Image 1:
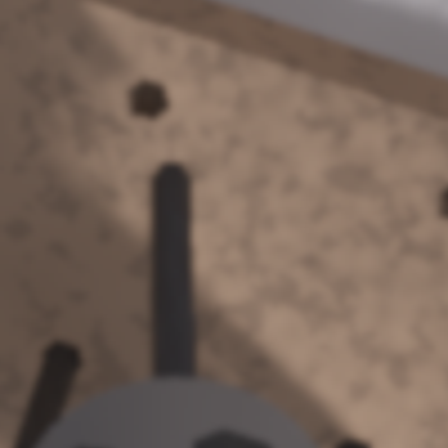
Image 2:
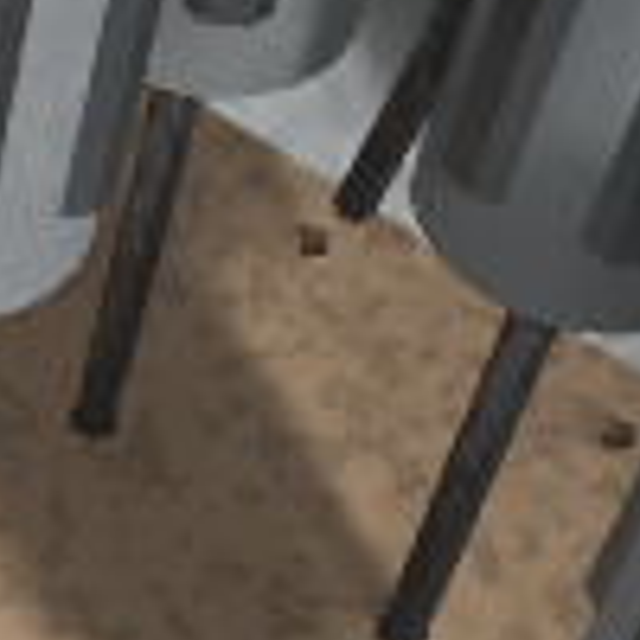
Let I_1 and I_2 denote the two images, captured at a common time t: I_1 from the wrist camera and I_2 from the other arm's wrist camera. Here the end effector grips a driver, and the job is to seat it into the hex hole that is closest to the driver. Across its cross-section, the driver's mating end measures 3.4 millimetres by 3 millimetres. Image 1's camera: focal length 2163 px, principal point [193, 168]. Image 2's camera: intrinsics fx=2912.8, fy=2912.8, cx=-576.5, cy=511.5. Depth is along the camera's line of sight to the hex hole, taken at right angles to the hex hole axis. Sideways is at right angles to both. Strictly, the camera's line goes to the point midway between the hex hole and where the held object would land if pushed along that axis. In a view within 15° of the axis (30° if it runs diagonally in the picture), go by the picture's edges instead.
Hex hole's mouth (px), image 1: [148, 100]
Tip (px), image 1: [171, 176]
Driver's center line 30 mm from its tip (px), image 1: [173, 362]
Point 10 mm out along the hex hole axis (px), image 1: [132, 147]
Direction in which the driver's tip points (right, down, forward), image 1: [-0.02, -0.45, 0.89]
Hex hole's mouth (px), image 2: [306, 240]
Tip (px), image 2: [351, 210]
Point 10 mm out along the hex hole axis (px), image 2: [334, 153]
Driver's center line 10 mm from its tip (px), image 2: [397, 126]
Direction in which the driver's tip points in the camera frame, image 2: [-0.09, 0.56, 0.83]
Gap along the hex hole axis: 8.1 mm
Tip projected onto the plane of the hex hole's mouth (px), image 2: [328, 279]
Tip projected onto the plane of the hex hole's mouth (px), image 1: [182, 137]
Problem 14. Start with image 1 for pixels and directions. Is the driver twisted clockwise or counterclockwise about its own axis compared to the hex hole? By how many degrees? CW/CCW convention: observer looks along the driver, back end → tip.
Hard to tell from this view: somewhere between 12 deg counterclockwise and 42 deg counterclockwise. I'd look again from closer, or from another side.
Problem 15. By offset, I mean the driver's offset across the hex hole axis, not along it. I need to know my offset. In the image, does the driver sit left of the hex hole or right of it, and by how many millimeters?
Right of it, 3.8 mm
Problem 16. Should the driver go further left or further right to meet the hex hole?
left
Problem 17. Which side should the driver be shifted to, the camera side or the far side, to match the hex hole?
The camera side, 2.5 mm.
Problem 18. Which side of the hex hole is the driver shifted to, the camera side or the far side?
The far side, 2.5 mm.
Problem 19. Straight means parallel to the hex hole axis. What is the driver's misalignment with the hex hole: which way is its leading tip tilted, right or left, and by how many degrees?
Left, 7 degrees
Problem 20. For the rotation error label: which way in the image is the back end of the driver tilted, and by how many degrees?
Right, 7°
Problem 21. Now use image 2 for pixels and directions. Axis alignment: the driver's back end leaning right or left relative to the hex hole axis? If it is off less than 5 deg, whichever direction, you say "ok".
Right
